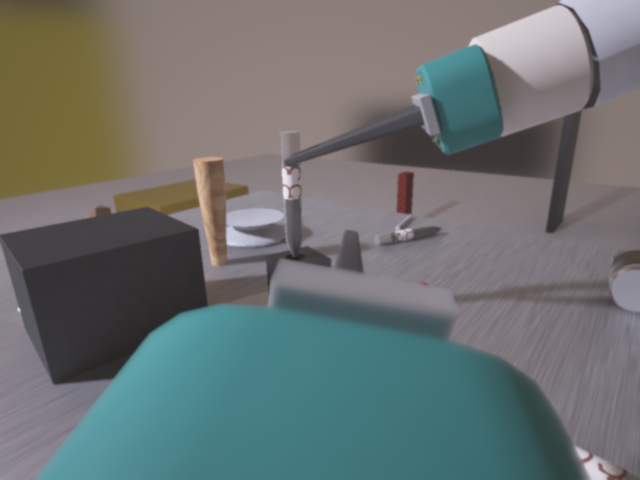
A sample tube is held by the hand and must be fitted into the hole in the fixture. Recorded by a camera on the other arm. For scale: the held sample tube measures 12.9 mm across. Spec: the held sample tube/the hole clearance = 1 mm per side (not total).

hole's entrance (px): [295, 256]
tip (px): [295, 256]
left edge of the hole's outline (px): [285, 257]
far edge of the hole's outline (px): [295, 253]
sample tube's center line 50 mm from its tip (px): [292, 191]
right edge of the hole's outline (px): [305, 256]
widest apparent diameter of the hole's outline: 19 px
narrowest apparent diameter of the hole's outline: 7 px
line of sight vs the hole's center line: 69°
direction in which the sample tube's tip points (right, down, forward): [0.02, 0.95, 0.33]
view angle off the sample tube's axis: 69°
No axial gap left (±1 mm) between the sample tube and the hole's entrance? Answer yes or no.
yes
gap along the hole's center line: 0.2 mm
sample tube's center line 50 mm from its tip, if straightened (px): [292, 191]
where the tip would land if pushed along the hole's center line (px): [295, 256]
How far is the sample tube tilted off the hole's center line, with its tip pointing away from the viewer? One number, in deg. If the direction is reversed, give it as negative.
0
